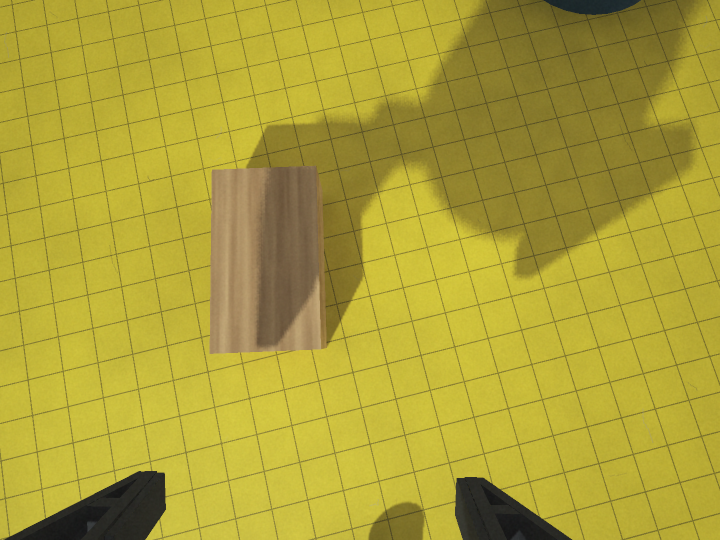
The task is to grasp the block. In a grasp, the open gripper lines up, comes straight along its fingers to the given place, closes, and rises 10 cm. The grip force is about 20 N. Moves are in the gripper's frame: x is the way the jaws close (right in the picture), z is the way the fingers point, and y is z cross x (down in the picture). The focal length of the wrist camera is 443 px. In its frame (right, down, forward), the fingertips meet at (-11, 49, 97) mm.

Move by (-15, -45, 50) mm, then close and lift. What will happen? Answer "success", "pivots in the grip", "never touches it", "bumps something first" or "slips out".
success

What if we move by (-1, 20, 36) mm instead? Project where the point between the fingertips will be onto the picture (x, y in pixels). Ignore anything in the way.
(320, 482)

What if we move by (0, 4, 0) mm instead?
(310, 510)

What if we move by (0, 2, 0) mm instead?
(310, 503)
